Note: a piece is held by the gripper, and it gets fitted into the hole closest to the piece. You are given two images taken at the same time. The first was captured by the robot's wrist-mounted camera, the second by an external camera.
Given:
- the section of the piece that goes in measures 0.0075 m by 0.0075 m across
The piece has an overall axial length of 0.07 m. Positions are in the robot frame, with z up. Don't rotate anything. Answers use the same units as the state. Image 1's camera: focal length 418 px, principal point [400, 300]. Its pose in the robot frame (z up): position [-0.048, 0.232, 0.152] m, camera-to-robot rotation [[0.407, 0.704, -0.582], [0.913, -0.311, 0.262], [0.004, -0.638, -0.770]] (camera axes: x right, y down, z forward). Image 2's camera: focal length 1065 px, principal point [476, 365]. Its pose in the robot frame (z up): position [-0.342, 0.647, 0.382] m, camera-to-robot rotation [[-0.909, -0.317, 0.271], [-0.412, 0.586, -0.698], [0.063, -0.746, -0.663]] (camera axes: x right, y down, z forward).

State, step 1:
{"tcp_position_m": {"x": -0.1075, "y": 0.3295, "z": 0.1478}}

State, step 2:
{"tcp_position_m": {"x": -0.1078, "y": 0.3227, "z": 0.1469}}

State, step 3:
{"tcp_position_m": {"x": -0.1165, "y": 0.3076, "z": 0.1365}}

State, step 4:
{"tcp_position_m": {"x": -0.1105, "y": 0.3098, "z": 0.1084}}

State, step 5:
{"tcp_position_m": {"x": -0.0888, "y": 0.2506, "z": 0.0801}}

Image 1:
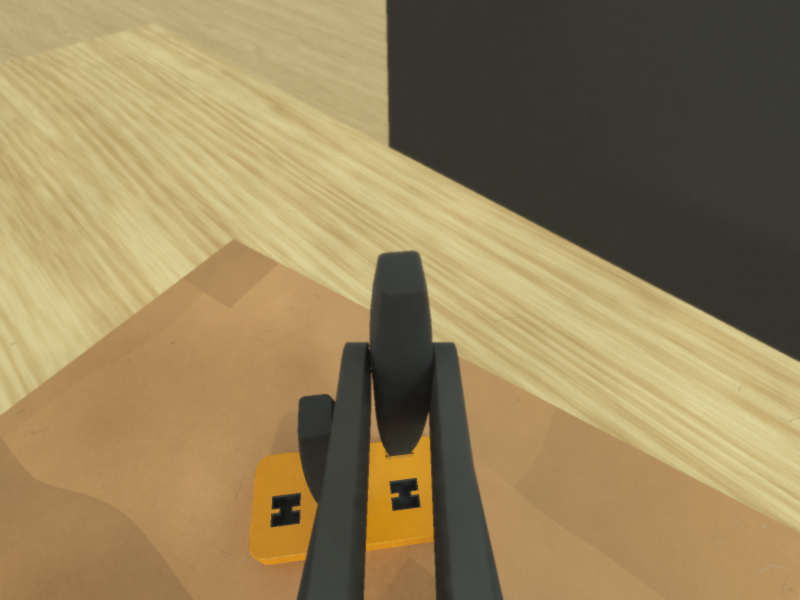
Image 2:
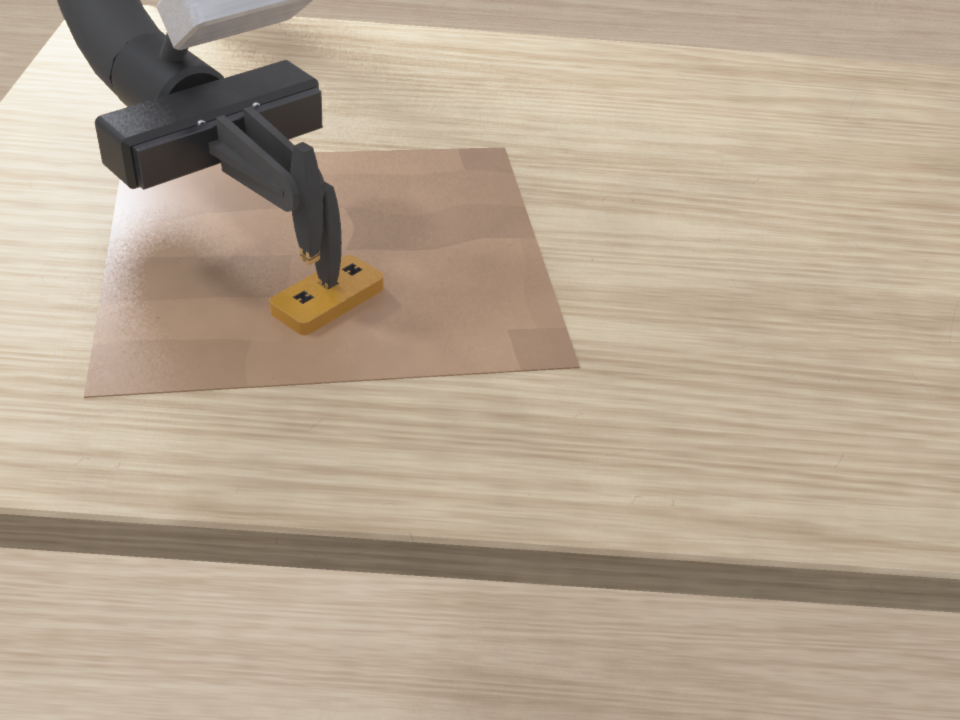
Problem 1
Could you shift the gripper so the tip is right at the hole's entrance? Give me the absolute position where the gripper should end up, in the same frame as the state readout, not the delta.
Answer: {"x": -0.0832, "y": 0.2505, "z": 0.0528}

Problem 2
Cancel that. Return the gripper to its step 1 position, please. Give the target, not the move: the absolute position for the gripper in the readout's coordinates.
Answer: {"x": -0.1075, "y": 0.3295, "z": 0.1478}
